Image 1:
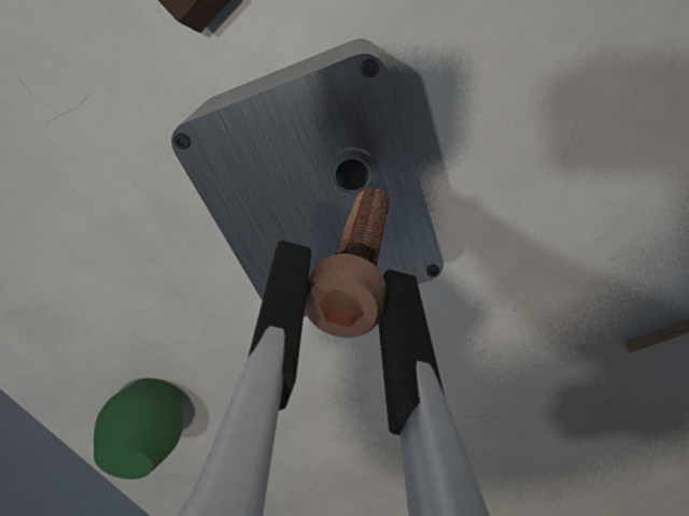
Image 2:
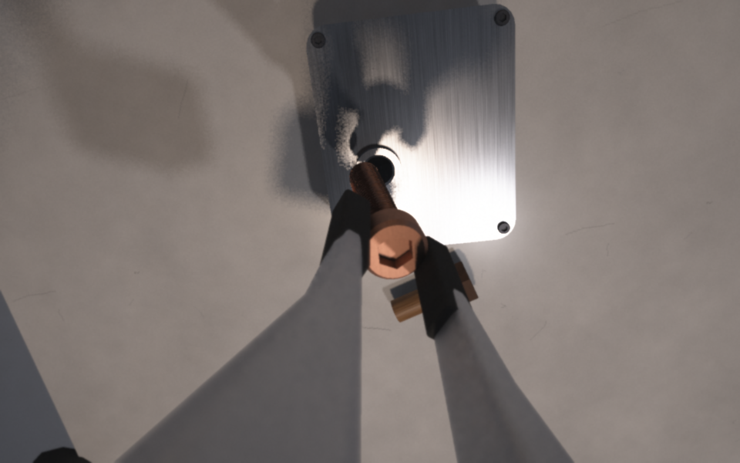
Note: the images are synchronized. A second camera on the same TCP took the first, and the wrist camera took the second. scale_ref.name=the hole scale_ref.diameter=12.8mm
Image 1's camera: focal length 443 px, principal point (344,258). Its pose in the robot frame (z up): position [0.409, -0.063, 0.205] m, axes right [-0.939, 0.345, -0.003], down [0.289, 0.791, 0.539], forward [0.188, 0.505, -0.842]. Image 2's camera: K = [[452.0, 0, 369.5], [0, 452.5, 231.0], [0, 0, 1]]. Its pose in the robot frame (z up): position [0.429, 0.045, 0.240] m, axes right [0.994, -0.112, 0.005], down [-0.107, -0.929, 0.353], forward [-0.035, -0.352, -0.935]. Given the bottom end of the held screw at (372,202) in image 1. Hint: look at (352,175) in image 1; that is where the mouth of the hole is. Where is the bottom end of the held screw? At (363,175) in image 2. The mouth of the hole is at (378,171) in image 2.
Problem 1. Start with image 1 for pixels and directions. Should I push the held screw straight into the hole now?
Not yet. Tilt the held screw's back end 9° right and 4° away from the camera, pivoting on its tip. Move the held screw 6.7 mm left and 2.1 mm toward the camera. Then guide it straight in.
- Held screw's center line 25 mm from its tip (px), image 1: (363,234)
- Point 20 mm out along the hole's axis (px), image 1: (352,198)
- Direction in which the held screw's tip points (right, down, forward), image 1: [0.17, -0.48, 0.86]
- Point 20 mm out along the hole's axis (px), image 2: (379,182)
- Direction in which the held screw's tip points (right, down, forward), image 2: [-0.15, -0.44, 0.89]
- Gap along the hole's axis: 20.7 mm
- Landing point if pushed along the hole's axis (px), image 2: (364,164)
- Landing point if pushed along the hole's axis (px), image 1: (369,179)
